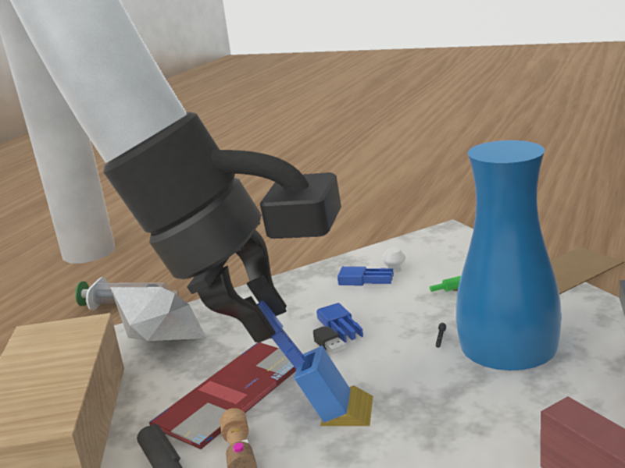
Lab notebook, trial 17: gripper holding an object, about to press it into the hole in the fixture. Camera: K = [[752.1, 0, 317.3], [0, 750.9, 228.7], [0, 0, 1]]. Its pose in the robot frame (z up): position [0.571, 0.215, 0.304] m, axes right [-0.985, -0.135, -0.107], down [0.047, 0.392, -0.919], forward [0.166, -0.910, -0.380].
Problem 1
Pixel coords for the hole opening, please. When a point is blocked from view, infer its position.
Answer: x=308, y=361
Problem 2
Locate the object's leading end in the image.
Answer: x=300, y=363
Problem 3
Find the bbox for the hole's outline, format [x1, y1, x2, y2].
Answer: [300, 351, 315, 371]
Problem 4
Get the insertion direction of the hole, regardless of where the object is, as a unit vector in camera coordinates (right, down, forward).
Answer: [0.51, 0.82, 0.28]
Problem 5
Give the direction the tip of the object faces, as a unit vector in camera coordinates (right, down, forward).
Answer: [0.62, 0.78, -0.03]
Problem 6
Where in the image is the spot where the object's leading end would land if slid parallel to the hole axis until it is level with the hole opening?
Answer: x=303, y=366
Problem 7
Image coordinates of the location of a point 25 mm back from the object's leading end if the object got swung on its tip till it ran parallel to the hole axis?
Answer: x=280, y=333
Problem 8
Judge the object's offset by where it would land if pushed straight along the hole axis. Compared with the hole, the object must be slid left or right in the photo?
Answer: Right
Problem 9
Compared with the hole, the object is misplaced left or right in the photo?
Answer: Left
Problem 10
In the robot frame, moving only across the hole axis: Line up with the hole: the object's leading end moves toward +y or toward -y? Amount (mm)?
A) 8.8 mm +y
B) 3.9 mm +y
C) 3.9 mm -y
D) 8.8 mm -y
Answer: C
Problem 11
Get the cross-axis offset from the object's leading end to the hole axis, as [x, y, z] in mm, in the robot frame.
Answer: [-2.9, -3.9, 1.3]
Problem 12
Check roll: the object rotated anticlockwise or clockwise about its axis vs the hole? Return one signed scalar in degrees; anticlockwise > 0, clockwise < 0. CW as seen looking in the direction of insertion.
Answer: 20
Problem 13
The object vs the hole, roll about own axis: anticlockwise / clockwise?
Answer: Anticlockwise
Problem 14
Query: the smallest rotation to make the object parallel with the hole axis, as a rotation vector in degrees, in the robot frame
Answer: [-13, -12, 6]
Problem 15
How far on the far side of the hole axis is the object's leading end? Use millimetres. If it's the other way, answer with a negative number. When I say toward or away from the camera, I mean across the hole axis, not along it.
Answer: -2.1
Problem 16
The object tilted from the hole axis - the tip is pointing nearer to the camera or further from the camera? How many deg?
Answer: Nearer, 18 degrees
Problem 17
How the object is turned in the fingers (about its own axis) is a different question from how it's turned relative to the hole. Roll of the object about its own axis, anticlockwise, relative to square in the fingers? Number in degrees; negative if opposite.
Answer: 28
